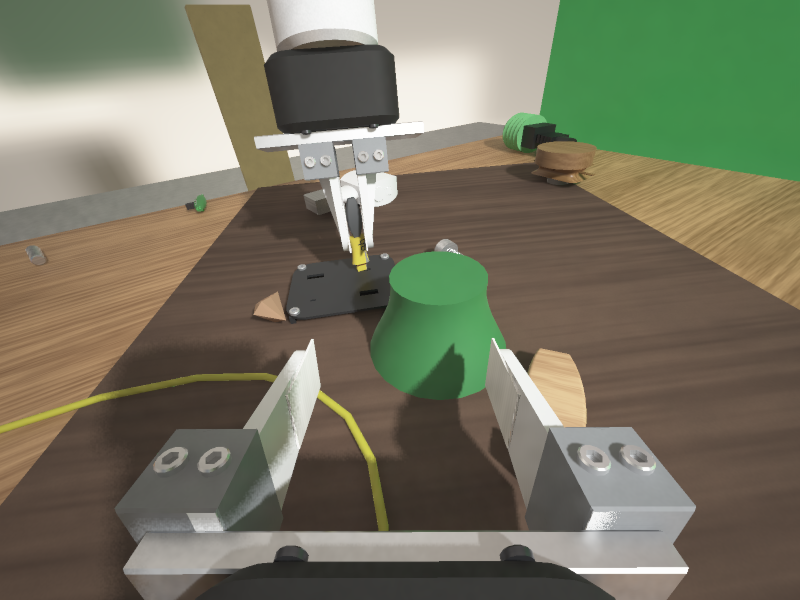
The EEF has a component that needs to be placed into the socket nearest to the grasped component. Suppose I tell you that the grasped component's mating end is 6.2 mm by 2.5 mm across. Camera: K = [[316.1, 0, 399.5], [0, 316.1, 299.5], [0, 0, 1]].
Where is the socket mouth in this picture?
[365, 269]
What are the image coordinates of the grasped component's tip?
[362, 269]
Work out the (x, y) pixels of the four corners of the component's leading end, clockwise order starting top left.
[356, 269], [365, 267], [367, 269], [358, 271]
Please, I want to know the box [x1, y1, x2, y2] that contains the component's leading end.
[356, 267, 367, 271]
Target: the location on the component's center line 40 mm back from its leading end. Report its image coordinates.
[352, 210]
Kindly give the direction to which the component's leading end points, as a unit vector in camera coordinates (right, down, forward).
[0.06, 0.80, 0.60]
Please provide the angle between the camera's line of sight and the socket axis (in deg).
59 degrees
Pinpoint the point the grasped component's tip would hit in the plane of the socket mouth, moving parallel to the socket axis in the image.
[362, 269]
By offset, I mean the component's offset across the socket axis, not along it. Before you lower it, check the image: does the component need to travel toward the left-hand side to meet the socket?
No
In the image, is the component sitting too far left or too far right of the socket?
Left
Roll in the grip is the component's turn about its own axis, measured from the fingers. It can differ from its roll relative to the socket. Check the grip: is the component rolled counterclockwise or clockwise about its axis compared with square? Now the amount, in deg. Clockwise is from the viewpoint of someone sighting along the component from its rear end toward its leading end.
Unclear from this view: somewhere between 7 degrees clockwise and 41 degrees counterclockwise. I'd look again from closer, or from another side.
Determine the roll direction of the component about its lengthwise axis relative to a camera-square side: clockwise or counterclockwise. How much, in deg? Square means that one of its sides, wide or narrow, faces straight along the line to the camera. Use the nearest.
Unclear from this view: somewhere between 4 degrees counterclockwise and 52 degrees counterclockwise. A closer look or another angle would help.
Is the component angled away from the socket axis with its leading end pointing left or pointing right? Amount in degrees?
0 degrees
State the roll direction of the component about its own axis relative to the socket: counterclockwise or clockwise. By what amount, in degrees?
Hard to tell from this view: probably between 13 degrees clockwise and 35 degrees counterclockwise. A closer look or another angle would help.
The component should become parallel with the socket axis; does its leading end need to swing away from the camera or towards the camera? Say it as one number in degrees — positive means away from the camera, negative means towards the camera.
0
